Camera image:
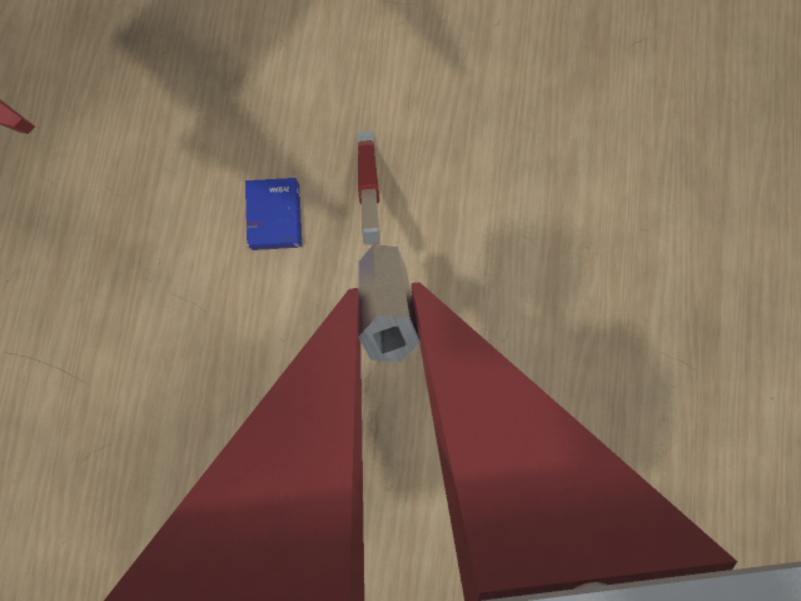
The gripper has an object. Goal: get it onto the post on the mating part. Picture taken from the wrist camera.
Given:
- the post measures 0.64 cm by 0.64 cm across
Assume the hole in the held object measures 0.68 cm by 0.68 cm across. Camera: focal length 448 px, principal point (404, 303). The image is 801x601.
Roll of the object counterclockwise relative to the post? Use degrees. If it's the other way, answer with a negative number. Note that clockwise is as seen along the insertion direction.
16.9
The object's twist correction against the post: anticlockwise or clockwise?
The twist correction is clockwise.
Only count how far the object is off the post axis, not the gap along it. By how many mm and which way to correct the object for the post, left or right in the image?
3.1 mm left
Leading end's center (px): (382, 264)
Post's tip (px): (371, 237)
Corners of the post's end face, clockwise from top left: (363, 231), (377, 230), (379, 243), (364, 244)
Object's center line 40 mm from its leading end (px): (389, 336)
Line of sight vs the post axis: 24.2°
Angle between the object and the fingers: 0.0°
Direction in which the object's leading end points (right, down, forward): [-0.08, -0.53, 0.85]
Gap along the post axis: 19.9 mm
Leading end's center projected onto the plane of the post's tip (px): (380, 238)
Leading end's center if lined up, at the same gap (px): (372, 263)
